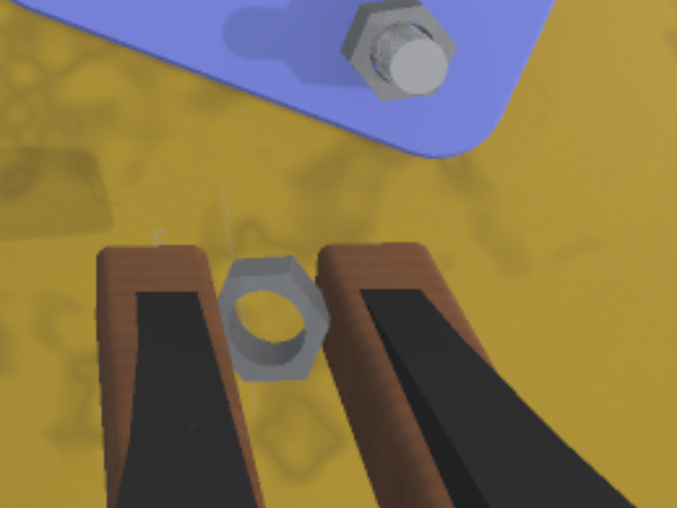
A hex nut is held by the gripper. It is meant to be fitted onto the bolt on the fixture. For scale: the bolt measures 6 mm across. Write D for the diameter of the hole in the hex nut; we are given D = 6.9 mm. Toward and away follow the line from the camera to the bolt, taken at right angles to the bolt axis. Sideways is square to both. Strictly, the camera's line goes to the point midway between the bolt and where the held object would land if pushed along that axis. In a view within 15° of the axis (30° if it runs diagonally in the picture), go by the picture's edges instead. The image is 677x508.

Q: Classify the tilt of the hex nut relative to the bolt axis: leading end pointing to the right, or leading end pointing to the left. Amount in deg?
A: Right, 10°
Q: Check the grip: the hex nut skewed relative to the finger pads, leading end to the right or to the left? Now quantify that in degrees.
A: Right, 17°
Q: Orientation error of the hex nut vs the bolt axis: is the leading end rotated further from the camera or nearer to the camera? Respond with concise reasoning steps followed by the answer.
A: Leading end at [271, 306]
10 mm back along its center line: [260, 352]
If it were straight, that would be at [289, 363]
The difference has a component of 21.5 px nearer to the camera
At about 11.22 px/mm, that's 21.5 / 11.22 = 1.9 mm
Its back end leans asin(1.9 / 10) = 11° that way, so its leading end points further from the camera
Answer: Further
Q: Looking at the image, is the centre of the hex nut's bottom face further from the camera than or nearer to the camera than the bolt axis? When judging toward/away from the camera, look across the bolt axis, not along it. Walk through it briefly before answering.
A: Leading end at [271, 306], bolt at [418, 67]
Gap along the axis ≈ 8.9 mm
Pushed straight on, it lands at [258, 264]
Its miss has a component of 97.3 px further from the camera
Scale that way ≈ 9.57 px/mm
Offset = 97.3 / 9.57 = 10.2 mm
Answer: Further
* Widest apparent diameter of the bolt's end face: 60 px
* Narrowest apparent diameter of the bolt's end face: 56 px
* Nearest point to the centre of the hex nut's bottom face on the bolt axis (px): [446, 93]
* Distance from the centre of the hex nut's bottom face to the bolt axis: 25.8 mm
